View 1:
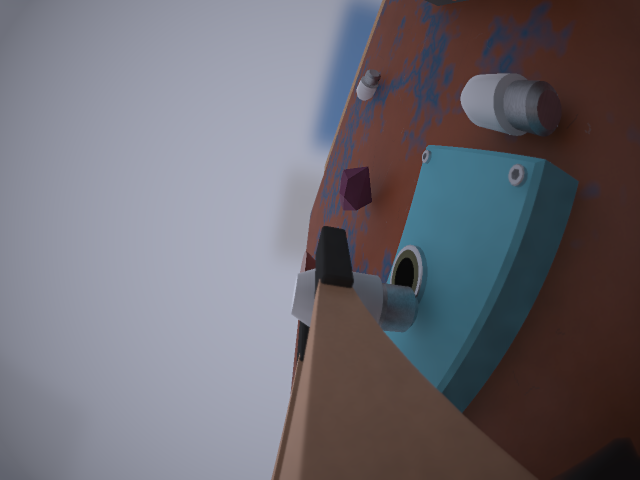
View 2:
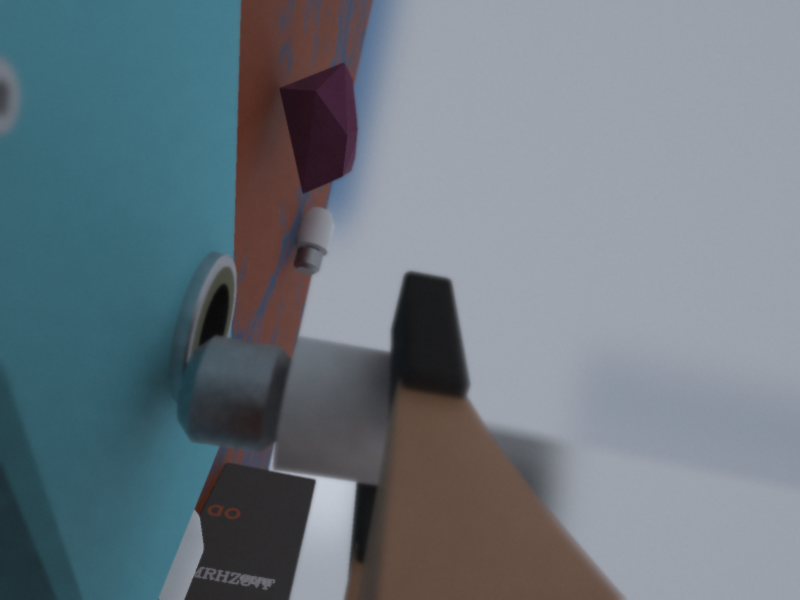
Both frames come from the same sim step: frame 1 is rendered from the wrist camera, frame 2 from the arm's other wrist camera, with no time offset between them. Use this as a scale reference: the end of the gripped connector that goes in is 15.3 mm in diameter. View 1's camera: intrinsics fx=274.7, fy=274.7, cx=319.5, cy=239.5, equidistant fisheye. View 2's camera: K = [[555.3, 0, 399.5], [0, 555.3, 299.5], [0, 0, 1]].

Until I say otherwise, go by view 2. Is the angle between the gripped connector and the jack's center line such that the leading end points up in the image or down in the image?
down

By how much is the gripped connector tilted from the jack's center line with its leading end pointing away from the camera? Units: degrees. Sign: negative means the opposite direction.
-1

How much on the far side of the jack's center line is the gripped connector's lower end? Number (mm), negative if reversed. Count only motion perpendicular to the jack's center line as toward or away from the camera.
-13.6
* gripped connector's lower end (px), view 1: (410, 310)
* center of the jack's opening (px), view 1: (403, 278)
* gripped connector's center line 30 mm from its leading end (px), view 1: (322, 298)
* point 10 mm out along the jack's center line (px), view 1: (379, 274)
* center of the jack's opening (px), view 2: (214, 329)
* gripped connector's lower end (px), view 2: (189, 385)
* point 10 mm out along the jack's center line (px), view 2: (272, 341)
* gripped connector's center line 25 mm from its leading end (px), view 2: (362, 413)
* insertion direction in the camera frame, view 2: [-0.98, -0.21, -0.07]
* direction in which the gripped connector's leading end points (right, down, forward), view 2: [-0.98, -0.18, -0.10]
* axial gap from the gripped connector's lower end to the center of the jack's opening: 1.9 mm
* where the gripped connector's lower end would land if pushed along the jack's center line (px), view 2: (176, 382)
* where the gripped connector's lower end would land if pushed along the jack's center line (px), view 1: (415, 310)
